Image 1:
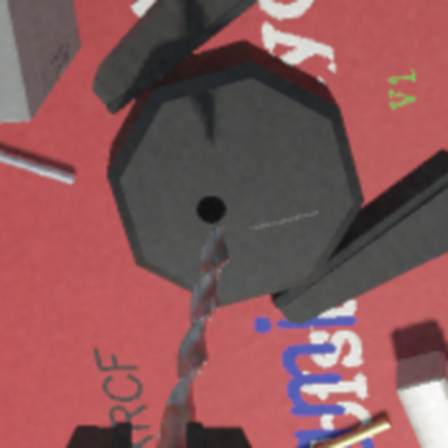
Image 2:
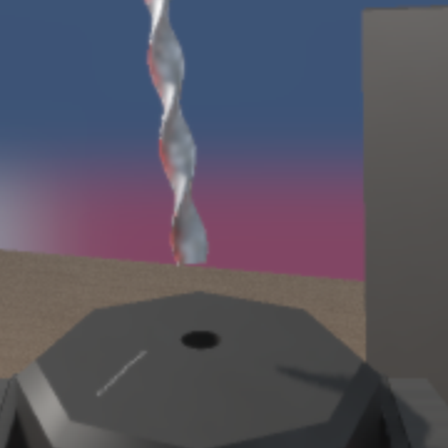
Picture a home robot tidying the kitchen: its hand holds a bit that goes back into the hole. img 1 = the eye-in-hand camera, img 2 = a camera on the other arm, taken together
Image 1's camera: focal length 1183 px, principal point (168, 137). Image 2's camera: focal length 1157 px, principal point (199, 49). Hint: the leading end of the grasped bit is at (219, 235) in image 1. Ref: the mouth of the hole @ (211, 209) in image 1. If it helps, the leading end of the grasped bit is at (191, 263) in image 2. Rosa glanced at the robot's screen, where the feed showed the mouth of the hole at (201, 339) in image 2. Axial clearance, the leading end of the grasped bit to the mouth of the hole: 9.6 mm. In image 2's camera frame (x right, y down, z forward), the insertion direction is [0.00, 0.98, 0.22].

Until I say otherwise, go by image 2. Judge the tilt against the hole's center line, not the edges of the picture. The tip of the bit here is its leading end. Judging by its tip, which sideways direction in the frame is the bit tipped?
Right

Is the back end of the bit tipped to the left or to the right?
left

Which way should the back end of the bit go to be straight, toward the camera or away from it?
Toward the camera, by 20°.
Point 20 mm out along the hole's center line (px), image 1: (217, 256)
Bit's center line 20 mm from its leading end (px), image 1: (199, 325)
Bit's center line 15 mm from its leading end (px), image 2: (175, 133)
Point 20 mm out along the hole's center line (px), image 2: (201, 176)
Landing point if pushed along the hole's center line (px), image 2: (191, 340)
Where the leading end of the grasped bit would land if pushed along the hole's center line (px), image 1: (216, 213)

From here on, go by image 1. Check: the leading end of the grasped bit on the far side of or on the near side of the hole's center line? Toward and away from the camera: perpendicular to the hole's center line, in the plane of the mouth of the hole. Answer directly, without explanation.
Far side
